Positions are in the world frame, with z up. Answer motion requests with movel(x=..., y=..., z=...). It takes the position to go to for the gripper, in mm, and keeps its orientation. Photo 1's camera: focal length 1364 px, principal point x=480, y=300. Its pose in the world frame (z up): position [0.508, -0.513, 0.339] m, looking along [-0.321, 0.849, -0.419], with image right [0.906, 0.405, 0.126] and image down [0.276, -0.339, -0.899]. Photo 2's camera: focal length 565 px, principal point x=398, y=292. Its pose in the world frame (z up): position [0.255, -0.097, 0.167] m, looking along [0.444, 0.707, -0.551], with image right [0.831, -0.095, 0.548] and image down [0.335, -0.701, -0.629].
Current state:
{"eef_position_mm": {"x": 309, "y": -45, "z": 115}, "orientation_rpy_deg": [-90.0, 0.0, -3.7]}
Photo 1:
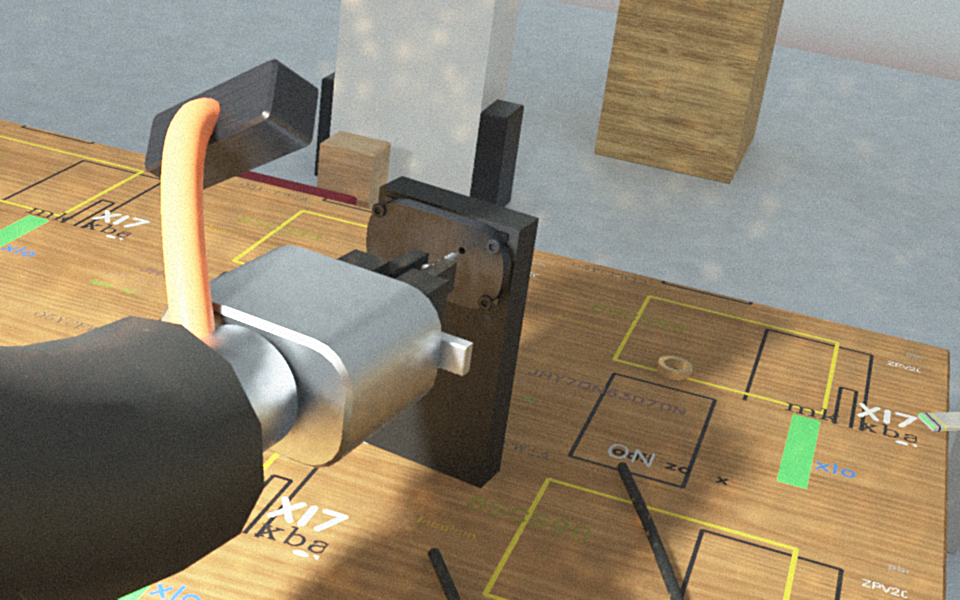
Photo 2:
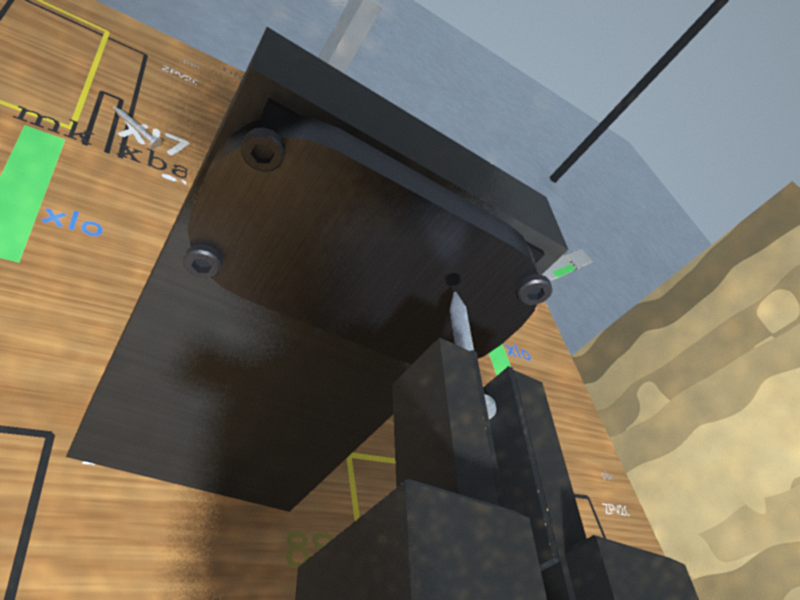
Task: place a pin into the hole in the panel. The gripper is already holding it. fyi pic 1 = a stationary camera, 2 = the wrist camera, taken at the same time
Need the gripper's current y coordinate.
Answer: -45

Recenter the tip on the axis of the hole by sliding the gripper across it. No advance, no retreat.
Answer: movel(x=309, y=-45, z=115)
